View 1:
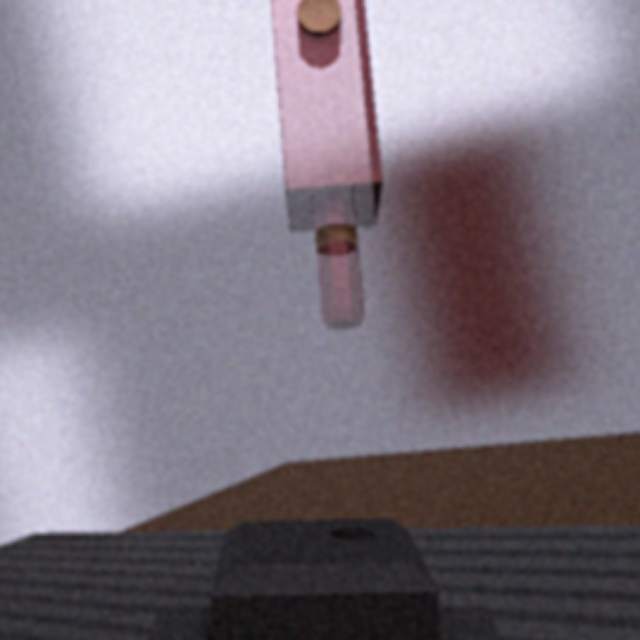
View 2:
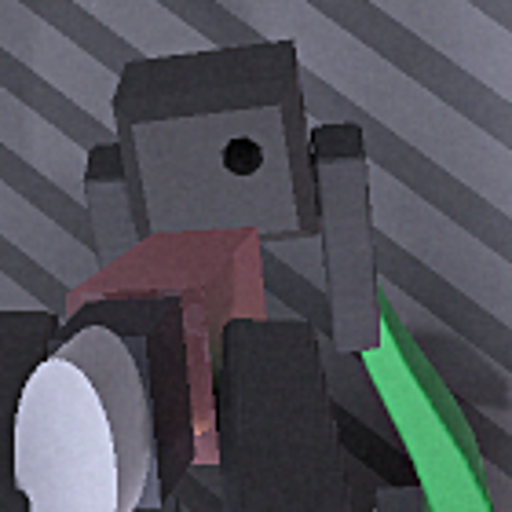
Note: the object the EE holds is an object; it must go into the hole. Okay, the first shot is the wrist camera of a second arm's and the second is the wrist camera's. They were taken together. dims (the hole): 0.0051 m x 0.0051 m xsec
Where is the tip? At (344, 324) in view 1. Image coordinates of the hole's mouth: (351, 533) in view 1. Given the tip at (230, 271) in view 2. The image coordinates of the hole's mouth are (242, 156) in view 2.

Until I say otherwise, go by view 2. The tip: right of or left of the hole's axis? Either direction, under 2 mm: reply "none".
none
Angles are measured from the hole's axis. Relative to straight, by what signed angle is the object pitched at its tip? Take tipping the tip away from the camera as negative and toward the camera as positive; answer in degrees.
-17°
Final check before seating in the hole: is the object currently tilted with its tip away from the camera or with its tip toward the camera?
It is tilted with its tip 17° away from the camera.
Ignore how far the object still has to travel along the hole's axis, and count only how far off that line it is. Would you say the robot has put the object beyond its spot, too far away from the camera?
Yes
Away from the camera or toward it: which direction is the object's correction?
Toward the camera.
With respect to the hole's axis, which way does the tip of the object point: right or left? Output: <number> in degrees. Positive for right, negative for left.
7
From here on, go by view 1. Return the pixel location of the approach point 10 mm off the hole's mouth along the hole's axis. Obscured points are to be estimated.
(351, 451)
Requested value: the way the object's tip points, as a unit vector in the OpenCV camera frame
[0.08, 0.98, -0.18]
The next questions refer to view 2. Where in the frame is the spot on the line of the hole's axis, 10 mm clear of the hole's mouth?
(240, 188)
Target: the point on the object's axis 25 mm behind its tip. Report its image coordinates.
(191, 318)
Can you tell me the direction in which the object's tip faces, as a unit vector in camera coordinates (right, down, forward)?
[0.21, 0.06, 0.98]
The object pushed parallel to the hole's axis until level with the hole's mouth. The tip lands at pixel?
(237, 180)
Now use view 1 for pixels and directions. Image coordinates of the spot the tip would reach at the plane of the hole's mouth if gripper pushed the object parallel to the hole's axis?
(344, 541)
